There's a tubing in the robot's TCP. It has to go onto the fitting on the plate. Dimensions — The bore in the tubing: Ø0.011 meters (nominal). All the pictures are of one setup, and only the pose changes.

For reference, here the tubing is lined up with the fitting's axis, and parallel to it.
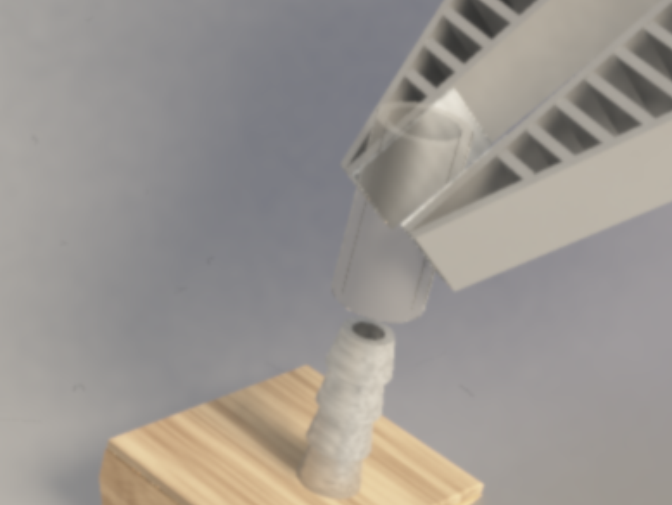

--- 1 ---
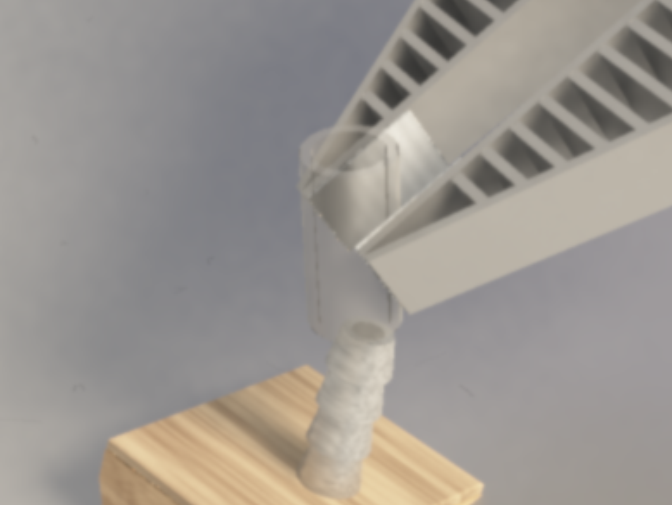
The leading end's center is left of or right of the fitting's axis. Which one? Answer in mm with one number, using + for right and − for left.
-2.5

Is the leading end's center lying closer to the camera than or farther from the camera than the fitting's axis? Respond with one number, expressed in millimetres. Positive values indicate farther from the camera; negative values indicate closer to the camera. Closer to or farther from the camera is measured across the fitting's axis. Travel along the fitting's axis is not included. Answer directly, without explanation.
-2.0

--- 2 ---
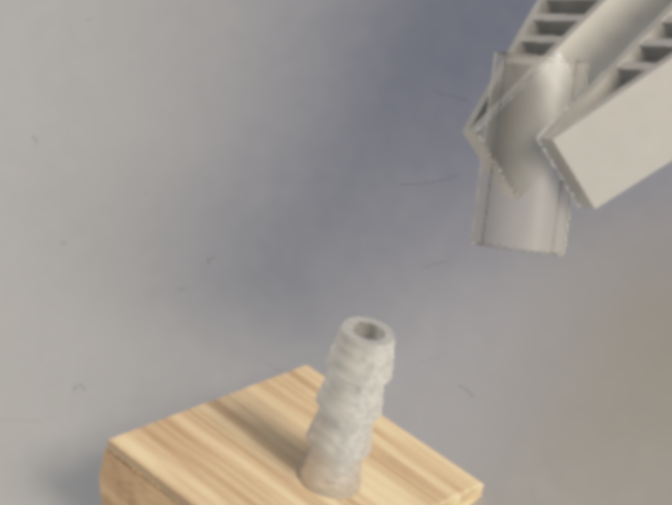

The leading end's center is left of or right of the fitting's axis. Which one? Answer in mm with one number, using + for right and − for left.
18.3

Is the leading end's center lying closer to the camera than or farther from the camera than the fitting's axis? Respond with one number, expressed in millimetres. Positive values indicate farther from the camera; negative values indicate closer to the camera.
15.4
